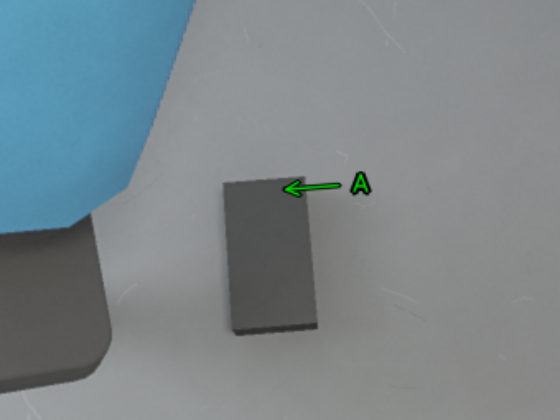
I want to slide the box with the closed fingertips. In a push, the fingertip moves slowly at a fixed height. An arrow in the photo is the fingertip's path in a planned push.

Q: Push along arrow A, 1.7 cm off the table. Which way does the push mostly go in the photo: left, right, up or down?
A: left

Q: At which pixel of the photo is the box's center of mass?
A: (270, 256)

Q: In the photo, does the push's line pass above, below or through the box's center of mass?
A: Above it

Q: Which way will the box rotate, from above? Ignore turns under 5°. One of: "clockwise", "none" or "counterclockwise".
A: counterclockwise
